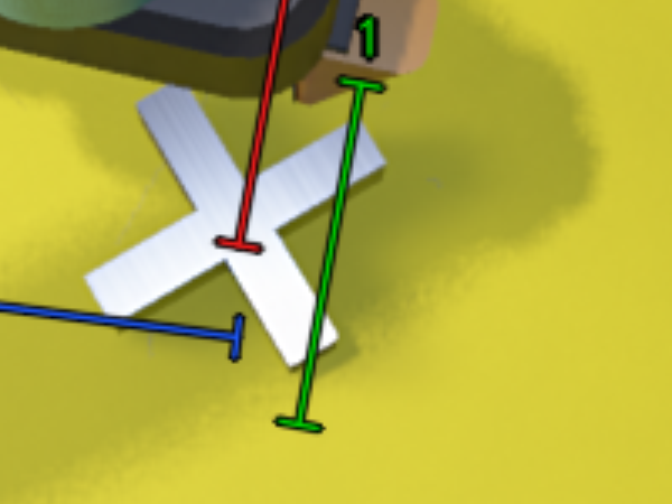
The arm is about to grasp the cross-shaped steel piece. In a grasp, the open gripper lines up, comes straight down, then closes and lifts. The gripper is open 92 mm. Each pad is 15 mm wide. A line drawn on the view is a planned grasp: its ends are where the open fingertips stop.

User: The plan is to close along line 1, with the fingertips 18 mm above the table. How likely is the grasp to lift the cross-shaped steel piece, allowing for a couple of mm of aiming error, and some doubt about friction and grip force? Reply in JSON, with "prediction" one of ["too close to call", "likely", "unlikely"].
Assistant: {"prediction": "likely"}
